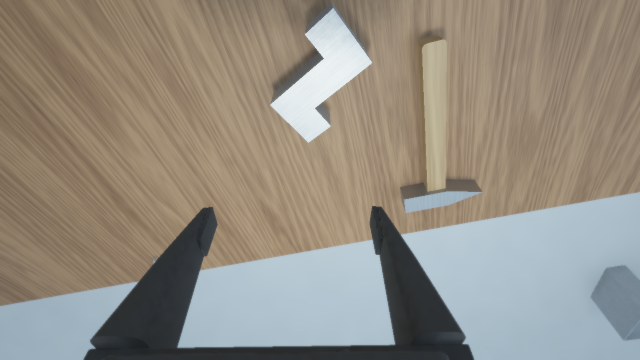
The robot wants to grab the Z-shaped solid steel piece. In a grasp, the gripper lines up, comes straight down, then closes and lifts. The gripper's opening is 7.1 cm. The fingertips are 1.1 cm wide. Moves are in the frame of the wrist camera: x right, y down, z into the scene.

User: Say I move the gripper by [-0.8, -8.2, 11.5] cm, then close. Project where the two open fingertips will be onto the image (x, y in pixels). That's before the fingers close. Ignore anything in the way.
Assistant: [253, 101] and [338, 101]

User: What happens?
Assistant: It's held firmly, and lifts cleanly.

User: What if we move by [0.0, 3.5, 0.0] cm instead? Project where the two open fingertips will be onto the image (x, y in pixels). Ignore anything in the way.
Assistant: [215, 290] and [370, 289]

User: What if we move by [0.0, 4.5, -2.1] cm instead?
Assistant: [197, 337] and [379, 334]
